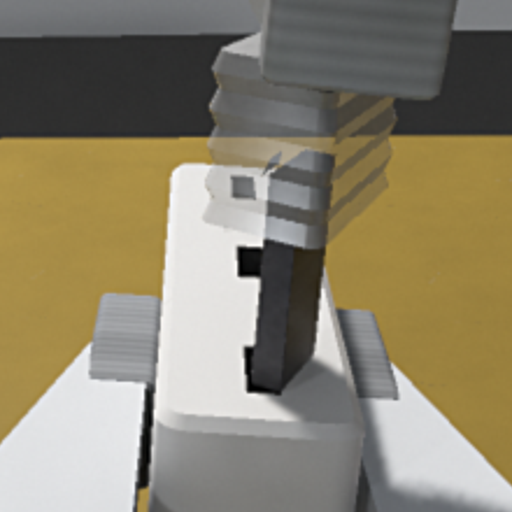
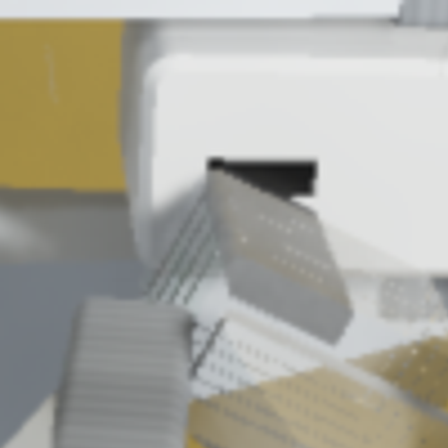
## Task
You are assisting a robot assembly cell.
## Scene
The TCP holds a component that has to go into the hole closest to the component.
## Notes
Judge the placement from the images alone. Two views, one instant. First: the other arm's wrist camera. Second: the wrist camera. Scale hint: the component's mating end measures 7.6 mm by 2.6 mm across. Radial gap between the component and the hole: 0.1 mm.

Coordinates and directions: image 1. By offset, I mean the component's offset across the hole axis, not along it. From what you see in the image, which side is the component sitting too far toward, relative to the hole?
The right
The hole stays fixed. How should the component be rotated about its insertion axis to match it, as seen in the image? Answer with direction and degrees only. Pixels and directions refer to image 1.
counterclockwise 26 degrees
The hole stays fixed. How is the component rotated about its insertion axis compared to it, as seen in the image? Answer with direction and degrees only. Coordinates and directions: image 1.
clockwise 26 degrees
